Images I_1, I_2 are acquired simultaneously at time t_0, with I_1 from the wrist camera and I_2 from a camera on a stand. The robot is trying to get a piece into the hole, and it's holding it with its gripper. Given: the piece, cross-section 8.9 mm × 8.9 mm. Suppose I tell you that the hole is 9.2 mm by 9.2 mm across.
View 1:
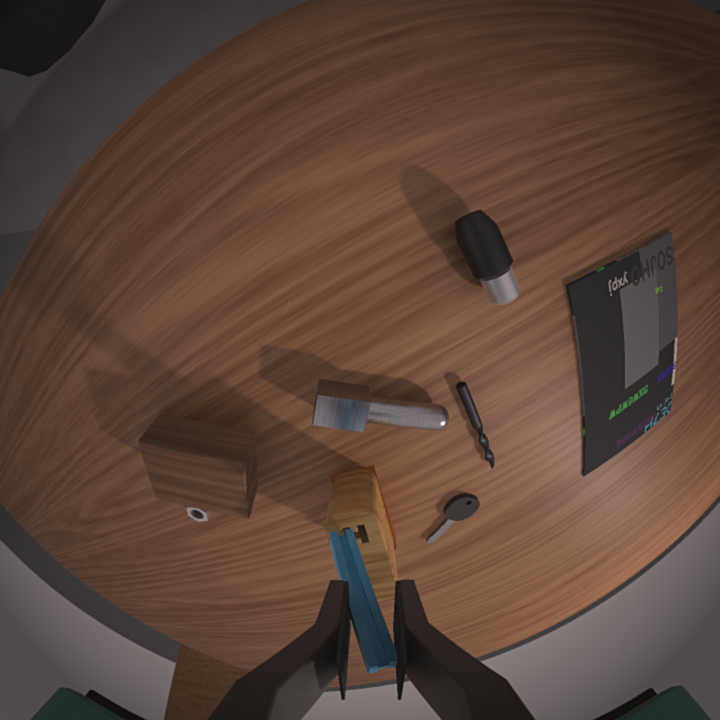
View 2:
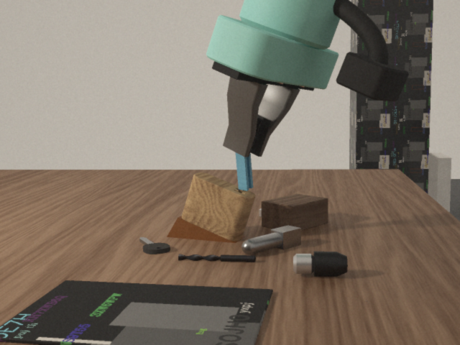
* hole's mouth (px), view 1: (355, 535)
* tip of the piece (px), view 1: (341, 536)
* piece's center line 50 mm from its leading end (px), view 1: (377, 650)
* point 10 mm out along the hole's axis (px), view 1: (354, 550)
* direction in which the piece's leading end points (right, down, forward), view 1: [-0.25, -0.32, 0.91]
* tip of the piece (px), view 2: (245, 188)
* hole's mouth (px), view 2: (240, 191)
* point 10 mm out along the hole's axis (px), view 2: (244, 180)
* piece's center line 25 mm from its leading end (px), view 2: (243, 160)
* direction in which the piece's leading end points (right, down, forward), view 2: [0.09, 0.94, 0.32]
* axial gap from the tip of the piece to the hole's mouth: 2.3 mm
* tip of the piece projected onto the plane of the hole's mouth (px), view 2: (245, 191)
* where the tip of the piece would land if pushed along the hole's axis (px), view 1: (341, 533)
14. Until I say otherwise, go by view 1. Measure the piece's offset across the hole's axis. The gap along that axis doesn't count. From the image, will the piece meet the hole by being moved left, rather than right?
No
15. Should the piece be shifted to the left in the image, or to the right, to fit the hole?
It should be shifted to the right.
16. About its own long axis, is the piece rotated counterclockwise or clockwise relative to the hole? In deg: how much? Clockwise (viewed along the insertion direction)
clockwise, 13°
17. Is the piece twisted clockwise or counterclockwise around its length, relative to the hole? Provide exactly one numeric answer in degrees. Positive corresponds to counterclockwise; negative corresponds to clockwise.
-13
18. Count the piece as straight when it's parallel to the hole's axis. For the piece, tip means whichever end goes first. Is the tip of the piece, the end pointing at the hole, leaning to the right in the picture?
No
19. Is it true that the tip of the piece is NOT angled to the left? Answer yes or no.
no
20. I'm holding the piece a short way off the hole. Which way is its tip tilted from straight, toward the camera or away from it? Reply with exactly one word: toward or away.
toward
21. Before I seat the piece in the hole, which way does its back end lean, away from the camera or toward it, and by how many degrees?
Away from the camera, by 14 degrees.
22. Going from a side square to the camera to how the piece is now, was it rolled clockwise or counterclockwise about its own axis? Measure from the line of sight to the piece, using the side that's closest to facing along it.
clockwise
